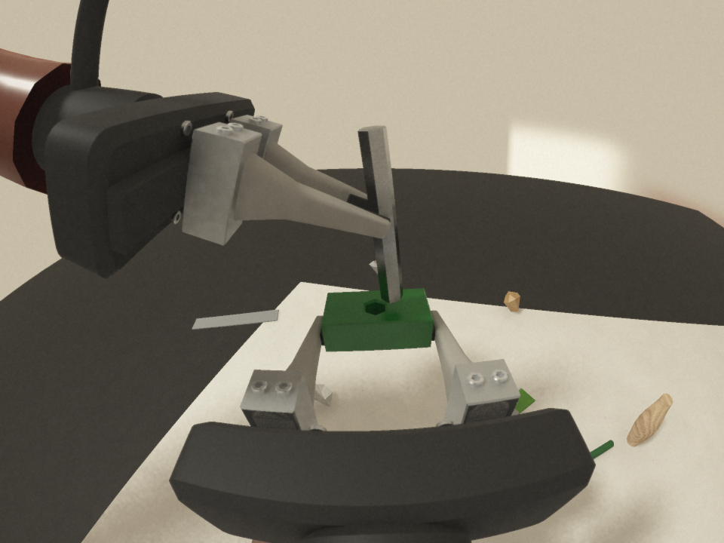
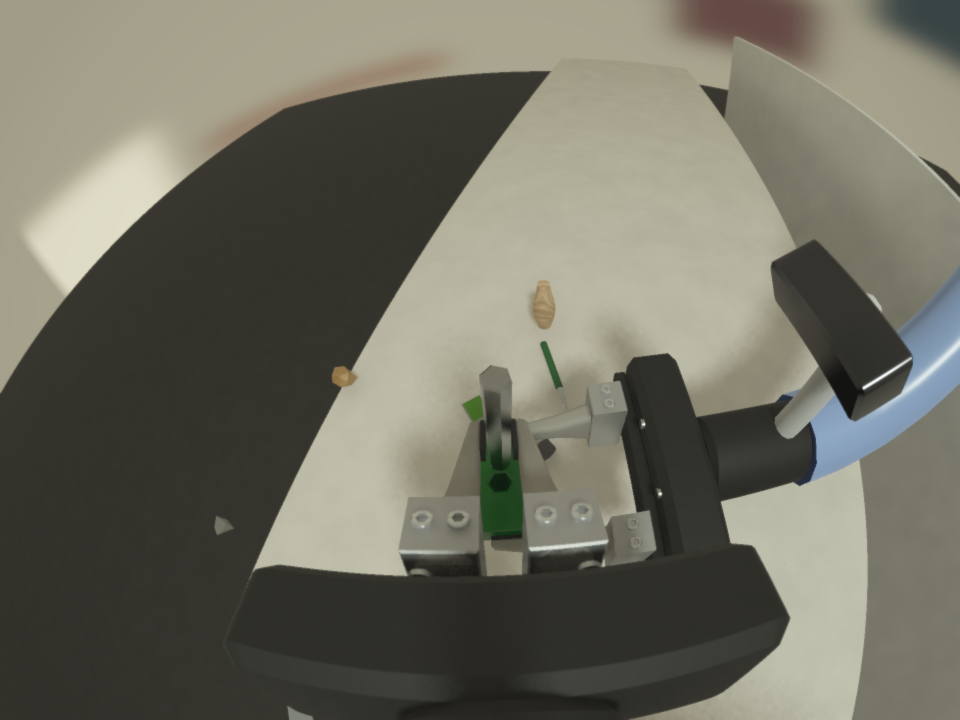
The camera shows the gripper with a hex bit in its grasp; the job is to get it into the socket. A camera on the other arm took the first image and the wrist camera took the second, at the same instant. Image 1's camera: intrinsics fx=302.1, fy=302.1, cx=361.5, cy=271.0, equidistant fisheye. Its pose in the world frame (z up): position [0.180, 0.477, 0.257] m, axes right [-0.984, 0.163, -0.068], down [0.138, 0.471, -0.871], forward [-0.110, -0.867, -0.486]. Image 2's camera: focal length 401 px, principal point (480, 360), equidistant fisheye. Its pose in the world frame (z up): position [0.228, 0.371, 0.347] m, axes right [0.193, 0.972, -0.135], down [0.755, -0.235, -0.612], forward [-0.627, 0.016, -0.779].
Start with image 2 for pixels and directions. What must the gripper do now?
Tilt the hex bit's rear end 3.4° left and 5.1° away from the camera, pivoting on its tip. Turn it 16.8° counterclockwise, as seen from its rear end. Move the hex bit 2 mm left and 7 mm toward the camera. Then guide it straight in.
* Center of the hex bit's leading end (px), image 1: (392, 297)
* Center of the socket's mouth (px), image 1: (375, 306)
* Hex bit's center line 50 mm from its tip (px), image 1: (379, 185)
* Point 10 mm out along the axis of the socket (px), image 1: (374, 287)
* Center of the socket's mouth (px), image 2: (500, 481)
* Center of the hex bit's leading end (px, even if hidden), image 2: (499, 461)
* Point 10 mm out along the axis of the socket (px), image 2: (498, 473)
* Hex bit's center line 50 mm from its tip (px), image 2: (497, 411)
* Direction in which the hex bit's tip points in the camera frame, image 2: [0.06, 0.56, 0.83]
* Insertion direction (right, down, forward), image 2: [0.14, 0.62, 0.78]
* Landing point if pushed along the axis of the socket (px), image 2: (500, 465)
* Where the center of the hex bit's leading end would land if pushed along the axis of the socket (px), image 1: (392, 306)
